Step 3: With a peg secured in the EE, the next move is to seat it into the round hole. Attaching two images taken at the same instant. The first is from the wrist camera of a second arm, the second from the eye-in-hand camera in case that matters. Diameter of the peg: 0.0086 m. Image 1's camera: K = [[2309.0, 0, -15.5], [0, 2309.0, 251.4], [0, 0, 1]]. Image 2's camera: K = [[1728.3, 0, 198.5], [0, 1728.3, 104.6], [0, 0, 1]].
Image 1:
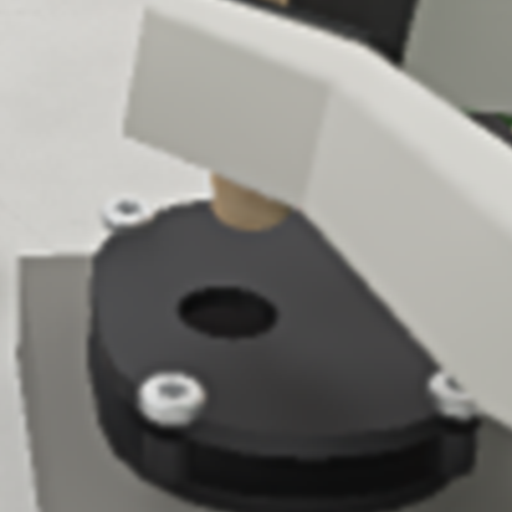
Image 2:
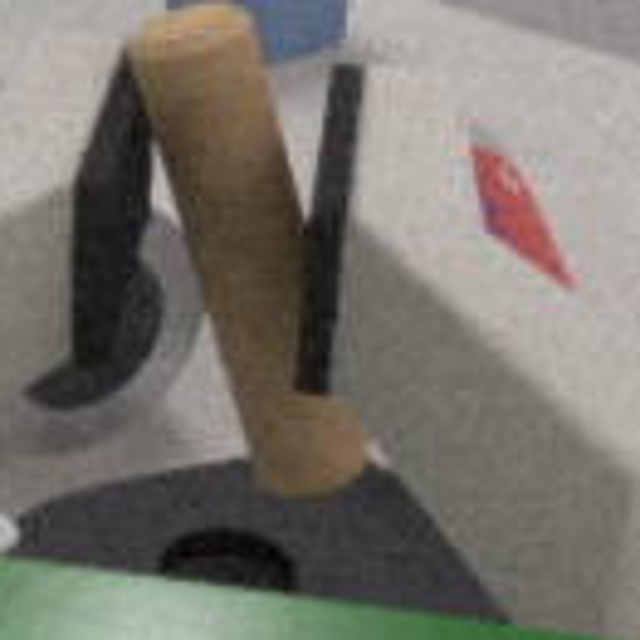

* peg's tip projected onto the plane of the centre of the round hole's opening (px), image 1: (247,286)
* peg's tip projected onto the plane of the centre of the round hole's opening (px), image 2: (303,580)
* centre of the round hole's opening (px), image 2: (227,570)
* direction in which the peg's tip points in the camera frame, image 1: [0.12, 0.68, 0.73]
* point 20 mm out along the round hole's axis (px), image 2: (245,343)
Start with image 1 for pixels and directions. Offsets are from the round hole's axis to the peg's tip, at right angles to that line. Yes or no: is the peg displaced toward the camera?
No
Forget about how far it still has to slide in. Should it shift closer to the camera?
Yes
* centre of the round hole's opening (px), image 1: (227,312)
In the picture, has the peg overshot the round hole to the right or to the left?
It has overshot to the right.
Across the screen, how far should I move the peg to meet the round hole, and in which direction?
2 mm to the left
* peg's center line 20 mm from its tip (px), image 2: (246,235)
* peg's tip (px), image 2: (314,473)
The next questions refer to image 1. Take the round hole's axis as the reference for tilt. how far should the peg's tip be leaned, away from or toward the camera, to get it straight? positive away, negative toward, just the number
-18°
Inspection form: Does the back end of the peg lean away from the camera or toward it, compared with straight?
The back end leans 18° toward the camera.
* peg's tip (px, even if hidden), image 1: (253,206)
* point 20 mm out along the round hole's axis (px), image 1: (241,142)
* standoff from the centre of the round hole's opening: 10 mm
